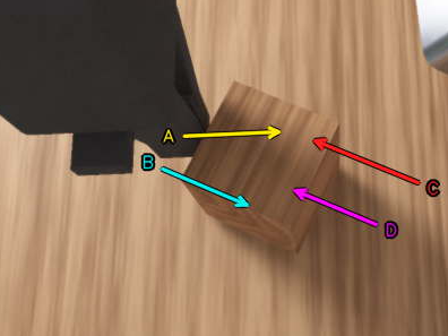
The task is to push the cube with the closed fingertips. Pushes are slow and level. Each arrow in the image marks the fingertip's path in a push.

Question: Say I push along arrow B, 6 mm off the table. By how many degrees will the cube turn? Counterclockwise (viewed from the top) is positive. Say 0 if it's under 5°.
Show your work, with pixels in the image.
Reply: The push goes from (162, 168) to (246, 204).
In the image, it goes mostly right.
The center of mass is at (267, 172). Projected to the push's height, it's at (272, 186).
The push's line passes below the center of mass.
Pushing right, below the center of mass, turns it counterclockwise.
Answer: 28
